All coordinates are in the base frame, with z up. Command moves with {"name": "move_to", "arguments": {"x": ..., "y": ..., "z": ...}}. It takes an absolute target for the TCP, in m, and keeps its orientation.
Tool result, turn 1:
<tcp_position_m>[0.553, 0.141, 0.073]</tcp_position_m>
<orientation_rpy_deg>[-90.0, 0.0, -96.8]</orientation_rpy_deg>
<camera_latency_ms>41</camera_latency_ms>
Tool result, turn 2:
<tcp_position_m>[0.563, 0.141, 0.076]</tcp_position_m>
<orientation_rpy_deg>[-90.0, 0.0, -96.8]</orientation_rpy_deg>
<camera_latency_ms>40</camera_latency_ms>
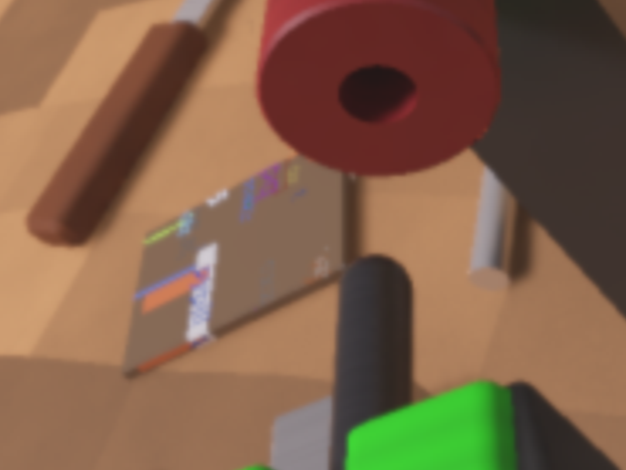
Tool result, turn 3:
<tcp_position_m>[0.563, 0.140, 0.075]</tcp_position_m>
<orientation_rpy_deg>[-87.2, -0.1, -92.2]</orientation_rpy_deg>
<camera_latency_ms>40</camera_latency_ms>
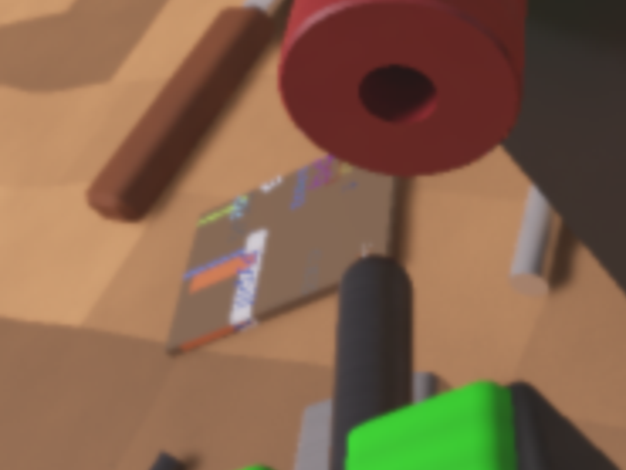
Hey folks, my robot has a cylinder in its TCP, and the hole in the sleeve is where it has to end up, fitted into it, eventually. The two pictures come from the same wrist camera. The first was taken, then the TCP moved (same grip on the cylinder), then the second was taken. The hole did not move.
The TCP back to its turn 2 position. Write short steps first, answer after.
Now at [0.563, 0.140, 0.075]
Move by [0.000, 0.001, 0.001]
x: 0.563 + 0.000 = 0.563
y: 0.140 + 0.001 = 0.141
z: 0.075 + 0.001 = 0.076
Answer: {"name": "move_to", "arguments": {"x": 0.563, "y": 0.141, "z": 0.076}}
